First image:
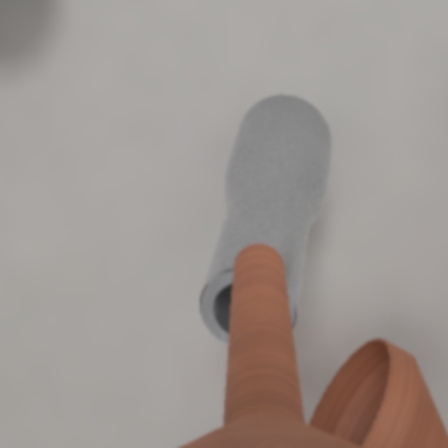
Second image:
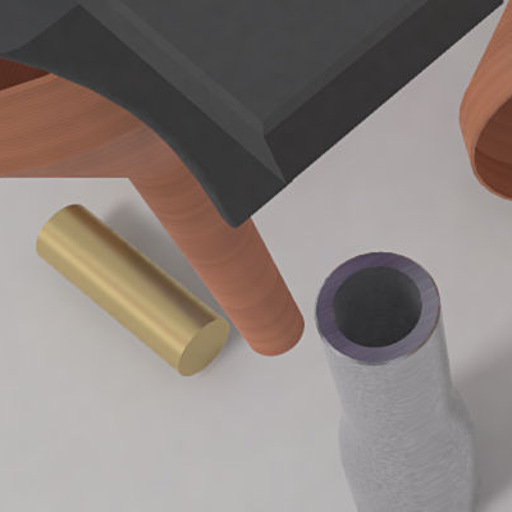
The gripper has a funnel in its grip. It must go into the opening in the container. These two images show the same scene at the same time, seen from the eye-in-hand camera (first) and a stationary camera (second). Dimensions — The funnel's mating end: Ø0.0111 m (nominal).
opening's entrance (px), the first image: (247,312)
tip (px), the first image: (258,267)
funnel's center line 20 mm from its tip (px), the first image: (260,328)
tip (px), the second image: (275,329)
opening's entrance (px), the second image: (377,306)
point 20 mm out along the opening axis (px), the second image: (362,243)
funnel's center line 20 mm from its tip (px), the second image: (232,259)
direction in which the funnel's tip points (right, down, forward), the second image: [0.18, 0.54, 0.82]
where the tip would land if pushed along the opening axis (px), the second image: (284,355)
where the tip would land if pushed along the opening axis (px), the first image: (264,241)
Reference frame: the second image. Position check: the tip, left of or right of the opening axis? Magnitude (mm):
16 mm left
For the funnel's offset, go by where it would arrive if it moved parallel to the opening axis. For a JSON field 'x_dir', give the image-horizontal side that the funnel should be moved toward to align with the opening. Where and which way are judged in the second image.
right
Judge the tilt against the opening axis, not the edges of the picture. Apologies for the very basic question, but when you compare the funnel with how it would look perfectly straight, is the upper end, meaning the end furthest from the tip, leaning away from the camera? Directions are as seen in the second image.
Yes
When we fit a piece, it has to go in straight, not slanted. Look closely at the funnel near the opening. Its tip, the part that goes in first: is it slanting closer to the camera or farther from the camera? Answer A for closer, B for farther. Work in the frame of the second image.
A
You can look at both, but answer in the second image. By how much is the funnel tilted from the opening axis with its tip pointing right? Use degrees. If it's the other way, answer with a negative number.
+7
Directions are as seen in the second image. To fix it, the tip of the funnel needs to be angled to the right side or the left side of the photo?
It needs to be angled to the left side.
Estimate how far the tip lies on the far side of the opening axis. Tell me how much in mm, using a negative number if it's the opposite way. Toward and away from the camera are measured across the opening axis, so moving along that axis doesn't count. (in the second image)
-3
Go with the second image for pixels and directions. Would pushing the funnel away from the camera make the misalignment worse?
No
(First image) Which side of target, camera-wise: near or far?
Near.
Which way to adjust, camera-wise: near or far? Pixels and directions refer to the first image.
Far.
